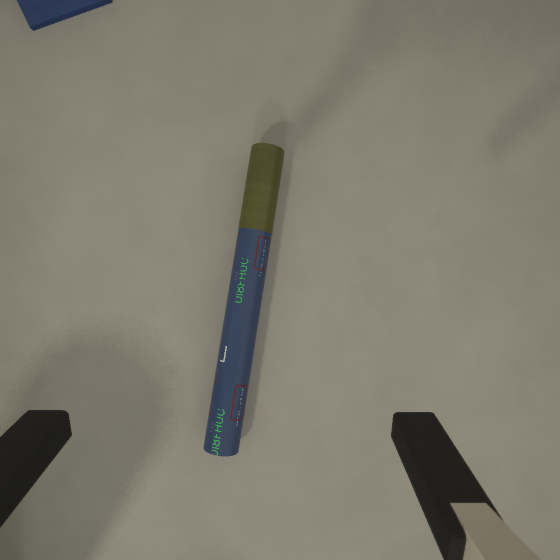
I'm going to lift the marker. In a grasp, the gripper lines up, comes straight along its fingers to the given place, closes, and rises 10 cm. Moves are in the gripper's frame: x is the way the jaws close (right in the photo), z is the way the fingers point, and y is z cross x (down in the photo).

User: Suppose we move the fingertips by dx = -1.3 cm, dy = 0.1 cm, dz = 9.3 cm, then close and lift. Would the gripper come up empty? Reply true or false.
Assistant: false

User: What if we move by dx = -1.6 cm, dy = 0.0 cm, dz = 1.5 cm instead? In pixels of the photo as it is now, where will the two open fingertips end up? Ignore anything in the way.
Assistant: (43, 386) and (317, 387)

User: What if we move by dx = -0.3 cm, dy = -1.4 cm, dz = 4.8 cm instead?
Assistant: (130, 297) and (346, 299)
